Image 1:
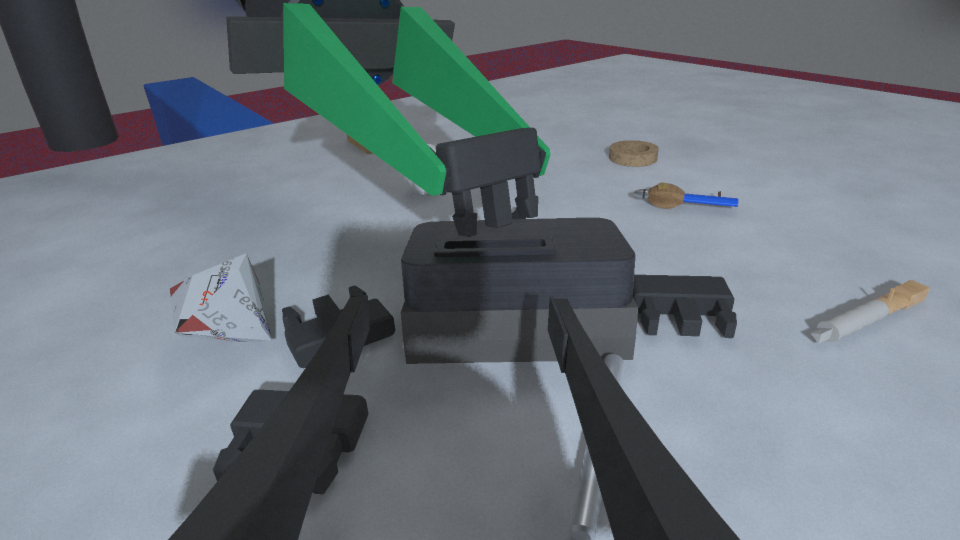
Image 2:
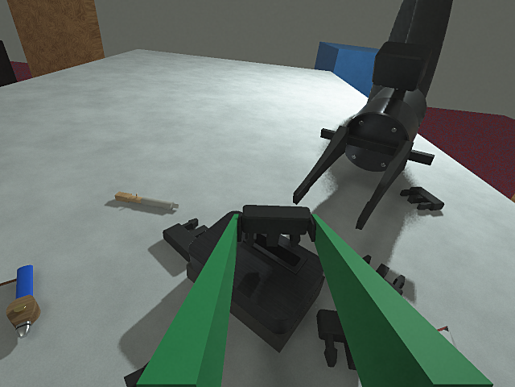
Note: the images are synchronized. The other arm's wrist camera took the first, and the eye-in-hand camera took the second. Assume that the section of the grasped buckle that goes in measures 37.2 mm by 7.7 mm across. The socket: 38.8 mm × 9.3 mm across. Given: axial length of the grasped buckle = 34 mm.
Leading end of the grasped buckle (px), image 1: (499, 225)
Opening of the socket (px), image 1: (494, 243)
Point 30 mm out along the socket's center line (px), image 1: (492, 165)
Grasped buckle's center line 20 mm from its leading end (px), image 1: (492, 173)
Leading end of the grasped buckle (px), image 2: (271, 241)
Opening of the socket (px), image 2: (274, 248)
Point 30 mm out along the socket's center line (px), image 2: (277, 218)
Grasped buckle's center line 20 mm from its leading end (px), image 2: (274, 225)
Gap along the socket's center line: 7.0 mm
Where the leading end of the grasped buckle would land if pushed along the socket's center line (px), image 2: (271, 248)
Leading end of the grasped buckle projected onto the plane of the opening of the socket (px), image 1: (499, 242)
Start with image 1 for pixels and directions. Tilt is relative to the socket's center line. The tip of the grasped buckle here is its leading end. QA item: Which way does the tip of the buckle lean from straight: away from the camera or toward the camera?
The tip leans 4° toward the camera.
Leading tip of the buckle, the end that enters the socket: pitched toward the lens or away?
Toward the lens
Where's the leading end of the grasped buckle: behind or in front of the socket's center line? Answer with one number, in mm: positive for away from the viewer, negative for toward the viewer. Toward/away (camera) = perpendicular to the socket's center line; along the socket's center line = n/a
1.3
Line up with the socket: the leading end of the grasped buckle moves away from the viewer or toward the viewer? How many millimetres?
1.3 mm toward
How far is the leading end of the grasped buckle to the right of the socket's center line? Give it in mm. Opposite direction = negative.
1.9
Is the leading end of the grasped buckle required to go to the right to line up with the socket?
No
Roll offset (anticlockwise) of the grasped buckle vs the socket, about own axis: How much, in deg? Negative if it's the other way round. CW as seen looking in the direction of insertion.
38
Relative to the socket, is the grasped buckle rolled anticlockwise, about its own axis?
Yes
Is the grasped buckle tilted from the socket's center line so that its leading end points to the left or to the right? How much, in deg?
6° right
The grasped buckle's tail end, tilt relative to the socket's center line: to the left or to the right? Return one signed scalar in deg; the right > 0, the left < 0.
-6
